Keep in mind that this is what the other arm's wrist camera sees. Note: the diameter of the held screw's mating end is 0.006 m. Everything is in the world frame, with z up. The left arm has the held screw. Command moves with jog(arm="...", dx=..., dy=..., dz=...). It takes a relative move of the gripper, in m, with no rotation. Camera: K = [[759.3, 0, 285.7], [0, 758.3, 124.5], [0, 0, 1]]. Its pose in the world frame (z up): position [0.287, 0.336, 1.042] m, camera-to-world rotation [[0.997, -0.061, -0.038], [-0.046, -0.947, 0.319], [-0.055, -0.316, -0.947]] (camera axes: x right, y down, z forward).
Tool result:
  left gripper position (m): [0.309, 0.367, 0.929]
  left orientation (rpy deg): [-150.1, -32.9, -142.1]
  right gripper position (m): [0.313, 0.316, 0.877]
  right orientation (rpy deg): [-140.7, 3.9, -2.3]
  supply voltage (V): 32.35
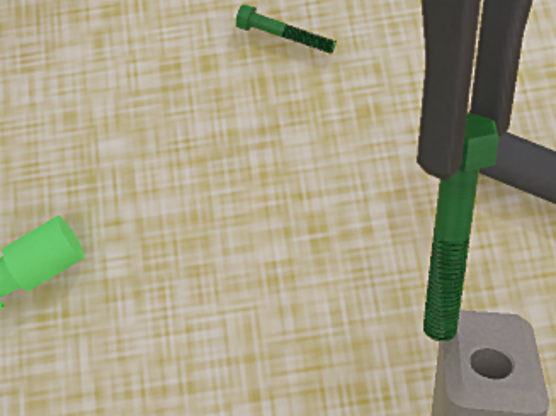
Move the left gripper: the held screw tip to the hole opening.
jog(arm="left", dx=0.008, dy=-0.006, dz=0.003)
